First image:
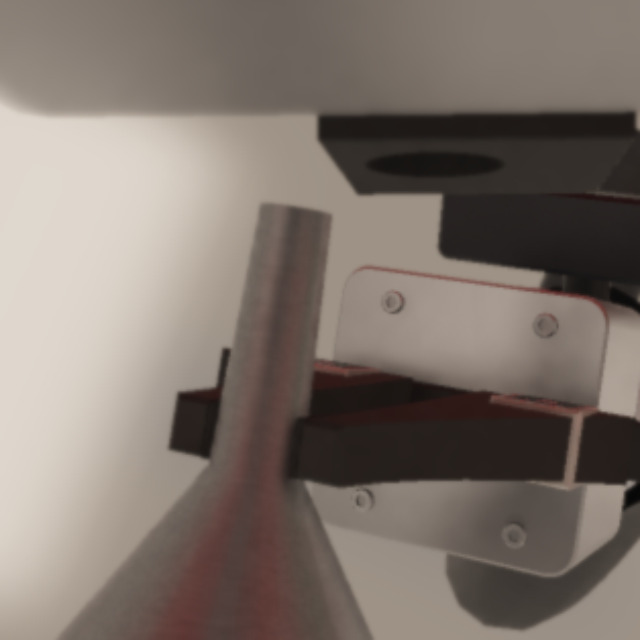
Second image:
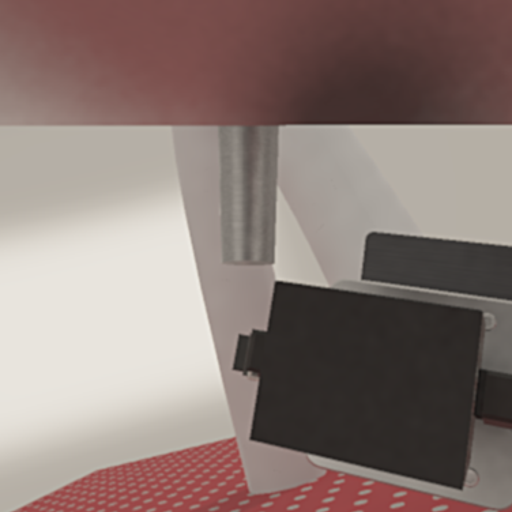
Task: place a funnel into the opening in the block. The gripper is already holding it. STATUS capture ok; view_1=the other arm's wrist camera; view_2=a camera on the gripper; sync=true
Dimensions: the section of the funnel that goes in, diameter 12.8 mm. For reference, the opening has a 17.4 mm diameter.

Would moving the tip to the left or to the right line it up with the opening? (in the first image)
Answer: Right
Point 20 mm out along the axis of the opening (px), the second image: (379, 205)
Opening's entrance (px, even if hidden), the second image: (366, 301)
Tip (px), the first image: (296, 208)
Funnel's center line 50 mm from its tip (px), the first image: (239, 565)
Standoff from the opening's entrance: 3 mm
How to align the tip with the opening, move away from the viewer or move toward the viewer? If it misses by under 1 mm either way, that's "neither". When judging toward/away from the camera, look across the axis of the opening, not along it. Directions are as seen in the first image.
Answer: Toward
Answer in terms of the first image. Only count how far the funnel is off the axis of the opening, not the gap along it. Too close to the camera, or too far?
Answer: Too far.
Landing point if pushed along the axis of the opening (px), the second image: (245, 277)
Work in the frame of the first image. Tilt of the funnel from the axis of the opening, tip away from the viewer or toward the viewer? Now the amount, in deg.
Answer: Toward, 4°
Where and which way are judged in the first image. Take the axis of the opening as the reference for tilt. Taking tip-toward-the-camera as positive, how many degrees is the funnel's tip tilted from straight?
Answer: 4 degrees
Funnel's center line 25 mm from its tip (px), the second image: (248, 136)
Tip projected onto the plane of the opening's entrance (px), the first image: (296, 189)
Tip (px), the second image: (248, 263)
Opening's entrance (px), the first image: (435, 165)
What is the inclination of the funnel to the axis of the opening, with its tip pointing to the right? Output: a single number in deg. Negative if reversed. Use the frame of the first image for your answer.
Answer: 9
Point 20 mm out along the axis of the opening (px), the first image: (435, 326)
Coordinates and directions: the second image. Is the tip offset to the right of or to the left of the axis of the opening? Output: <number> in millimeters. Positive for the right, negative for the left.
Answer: -24
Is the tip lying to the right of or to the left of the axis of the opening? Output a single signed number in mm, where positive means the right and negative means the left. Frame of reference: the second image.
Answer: -24
